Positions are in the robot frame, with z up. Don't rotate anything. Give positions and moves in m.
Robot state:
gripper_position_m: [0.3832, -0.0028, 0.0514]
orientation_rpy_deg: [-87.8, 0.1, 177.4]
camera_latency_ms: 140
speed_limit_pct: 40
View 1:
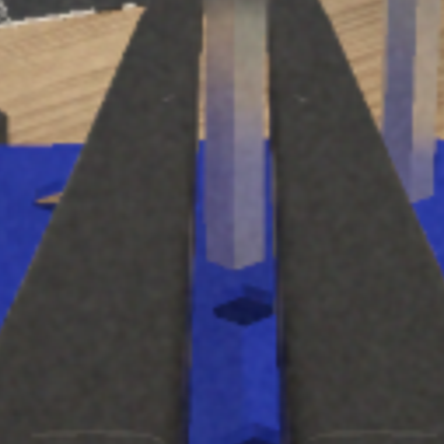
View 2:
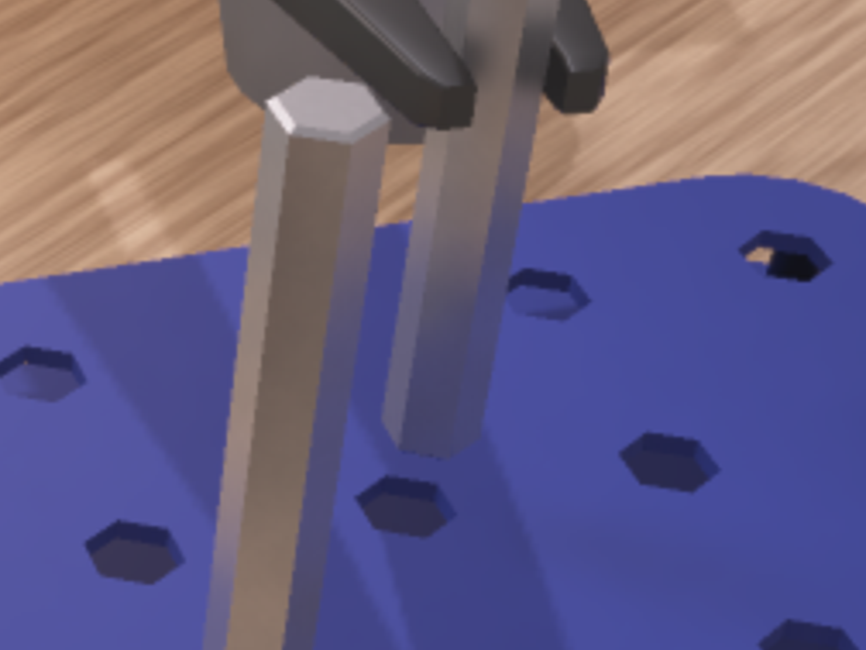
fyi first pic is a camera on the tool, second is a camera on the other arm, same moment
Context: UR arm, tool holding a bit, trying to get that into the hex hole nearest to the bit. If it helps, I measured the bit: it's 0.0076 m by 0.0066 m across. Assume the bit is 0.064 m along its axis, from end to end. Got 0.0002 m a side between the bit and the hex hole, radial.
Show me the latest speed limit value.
40%
